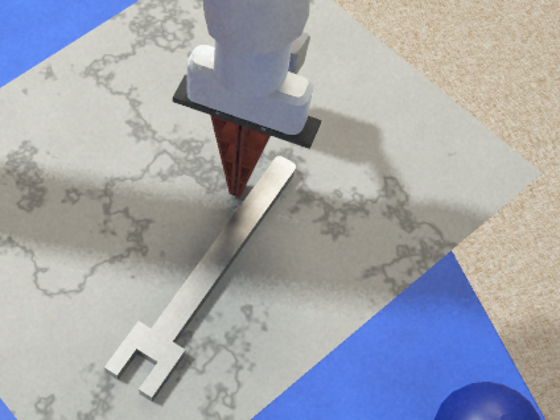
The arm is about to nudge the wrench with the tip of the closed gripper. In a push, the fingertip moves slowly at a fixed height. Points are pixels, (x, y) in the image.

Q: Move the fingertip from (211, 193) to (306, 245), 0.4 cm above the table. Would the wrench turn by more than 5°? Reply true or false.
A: true

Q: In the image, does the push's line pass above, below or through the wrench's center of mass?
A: Above it

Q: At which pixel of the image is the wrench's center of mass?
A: (205, 277)

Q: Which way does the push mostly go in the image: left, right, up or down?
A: right
